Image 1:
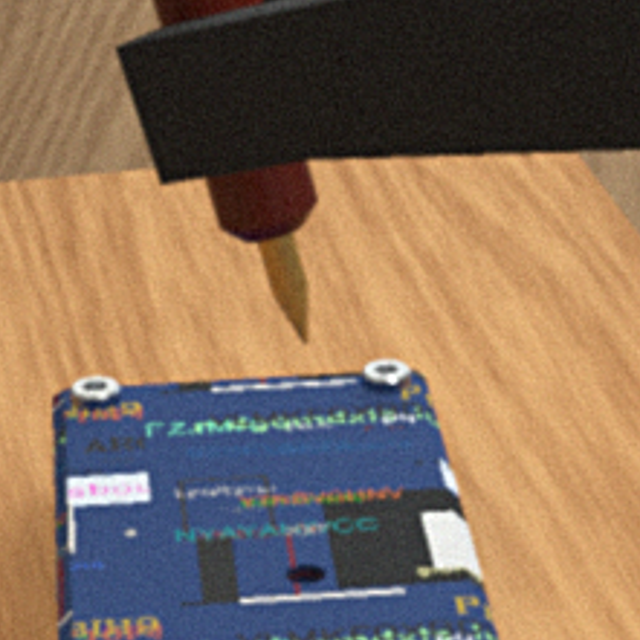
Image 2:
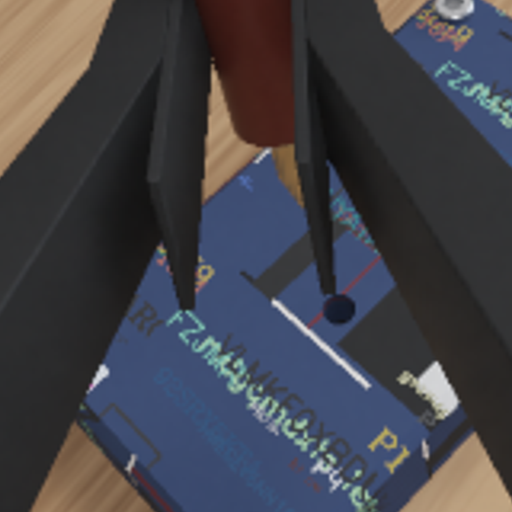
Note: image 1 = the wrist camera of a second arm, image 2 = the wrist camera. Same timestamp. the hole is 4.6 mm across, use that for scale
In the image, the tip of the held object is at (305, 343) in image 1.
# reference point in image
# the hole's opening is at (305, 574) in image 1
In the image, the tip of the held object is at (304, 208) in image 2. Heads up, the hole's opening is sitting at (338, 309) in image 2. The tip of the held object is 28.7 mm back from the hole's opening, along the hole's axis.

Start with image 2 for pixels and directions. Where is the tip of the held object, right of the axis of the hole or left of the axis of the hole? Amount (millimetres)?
Left, 0.9 mm

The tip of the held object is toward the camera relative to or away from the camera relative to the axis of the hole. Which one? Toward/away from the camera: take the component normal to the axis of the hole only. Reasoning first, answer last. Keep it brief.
Image 2: tip at (304, 208), hole at (338, 309)
Image 1: tip at (305, 343), hole at (305, 574)
Let g be the gap along the axis, d the offset away from image 2's camera, and s the offset to the right in image 2
s ≈ -0.9 mm
In image 2 it looks 12.2 mm out along the axis: 0.47 g + 0.88 d = 12.2
In image 1 it looks 24.6 mm out along the axis: 0.88 g + 0.22 d + 0.42 s = 24.6
Solving: g = 28.8 mm, d = -1.5 mm
Answer: Toward

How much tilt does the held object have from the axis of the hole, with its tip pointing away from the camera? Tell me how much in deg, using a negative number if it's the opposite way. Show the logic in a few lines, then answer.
If it were straight, the held object would be seen about 32° from end-on
It's seen about 48° from end-on
Its top leans 48 - 32 = 16° away from the camera, so its tip points toward the camera
Answer: -16

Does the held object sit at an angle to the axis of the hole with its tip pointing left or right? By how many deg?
0°
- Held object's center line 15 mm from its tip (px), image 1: (267, 210)
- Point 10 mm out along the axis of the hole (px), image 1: (303, 494)
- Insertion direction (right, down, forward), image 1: [0.02, 0.87, 0.48]
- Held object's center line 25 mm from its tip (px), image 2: (259, 44)
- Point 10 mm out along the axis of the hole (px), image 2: (329, 272)
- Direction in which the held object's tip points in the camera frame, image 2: [0.24, 0.83, 0.51]
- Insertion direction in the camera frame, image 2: [0.20, 0.67, 0.72]
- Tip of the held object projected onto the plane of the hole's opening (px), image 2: (334, 319)
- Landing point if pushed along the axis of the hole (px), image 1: (312, 580)

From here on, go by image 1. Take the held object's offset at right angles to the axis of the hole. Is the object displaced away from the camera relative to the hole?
No

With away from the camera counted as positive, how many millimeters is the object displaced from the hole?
-1.5 mm
